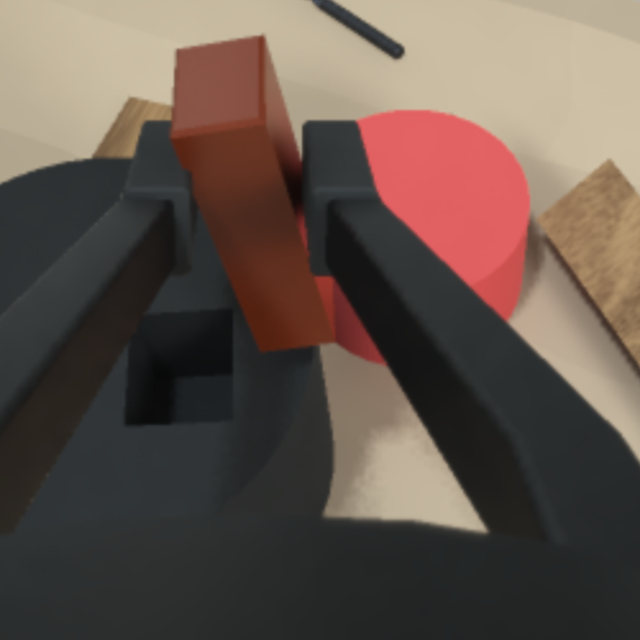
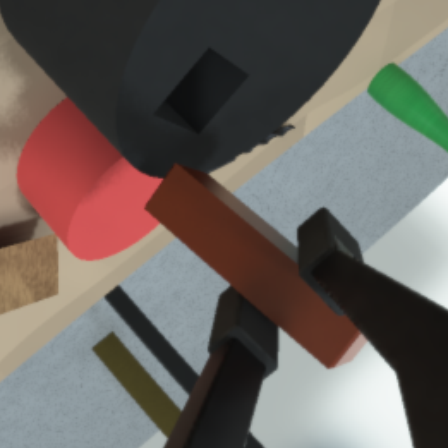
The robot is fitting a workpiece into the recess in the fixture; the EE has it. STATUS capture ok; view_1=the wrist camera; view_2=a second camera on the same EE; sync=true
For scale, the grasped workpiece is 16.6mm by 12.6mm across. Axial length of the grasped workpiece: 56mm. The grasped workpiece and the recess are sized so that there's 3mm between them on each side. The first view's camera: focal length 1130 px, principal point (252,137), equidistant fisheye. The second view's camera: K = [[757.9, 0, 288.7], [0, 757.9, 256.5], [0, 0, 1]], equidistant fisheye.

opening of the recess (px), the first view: (179,366)
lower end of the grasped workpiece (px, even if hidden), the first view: (297,307)
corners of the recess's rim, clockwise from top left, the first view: (130,314), (233,308), (232,421), (123,426)
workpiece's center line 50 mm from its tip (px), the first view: (227,110)
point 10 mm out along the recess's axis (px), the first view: (168,336)
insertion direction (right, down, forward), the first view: [0.13, 0.66, 0.74]
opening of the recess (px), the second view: (203,93)
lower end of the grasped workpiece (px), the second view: (175,188)
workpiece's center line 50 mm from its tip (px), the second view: (338,327)
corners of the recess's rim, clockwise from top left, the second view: (209,47), (249,75), (198,134), (152,114)
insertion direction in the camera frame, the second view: [-0.68, -0.68, 0.26]
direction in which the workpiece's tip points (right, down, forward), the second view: [-0.74, -0.61, 0.28]
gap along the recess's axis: 7.3 mm
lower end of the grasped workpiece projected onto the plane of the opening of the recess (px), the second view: (155,168)
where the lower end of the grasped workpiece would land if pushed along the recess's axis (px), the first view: (301,330)
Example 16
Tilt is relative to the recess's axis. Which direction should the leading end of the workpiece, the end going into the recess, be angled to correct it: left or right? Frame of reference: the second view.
right
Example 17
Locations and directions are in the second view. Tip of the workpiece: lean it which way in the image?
Right
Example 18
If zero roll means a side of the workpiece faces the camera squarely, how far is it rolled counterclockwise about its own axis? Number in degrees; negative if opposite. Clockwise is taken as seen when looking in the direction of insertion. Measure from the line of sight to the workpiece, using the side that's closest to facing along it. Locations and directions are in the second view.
+11.8
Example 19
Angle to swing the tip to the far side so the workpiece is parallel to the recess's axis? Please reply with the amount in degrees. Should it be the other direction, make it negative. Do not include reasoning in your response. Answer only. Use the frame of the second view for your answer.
-0.6
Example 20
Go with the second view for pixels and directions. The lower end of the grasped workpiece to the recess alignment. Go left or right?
right
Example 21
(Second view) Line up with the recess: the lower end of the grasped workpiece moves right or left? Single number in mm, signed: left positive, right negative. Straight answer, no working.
-19.9
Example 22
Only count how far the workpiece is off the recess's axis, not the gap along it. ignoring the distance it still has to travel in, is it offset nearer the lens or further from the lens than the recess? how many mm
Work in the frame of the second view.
further from the lens, 9.6 mm
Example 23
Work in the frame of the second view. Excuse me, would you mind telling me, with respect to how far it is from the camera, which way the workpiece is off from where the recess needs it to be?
Too far from the camera
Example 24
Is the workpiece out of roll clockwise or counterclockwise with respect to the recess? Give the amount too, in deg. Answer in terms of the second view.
0.0°
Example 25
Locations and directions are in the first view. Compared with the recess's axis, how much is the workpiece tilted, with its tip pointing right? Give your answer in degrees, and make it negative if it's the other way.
+5.1
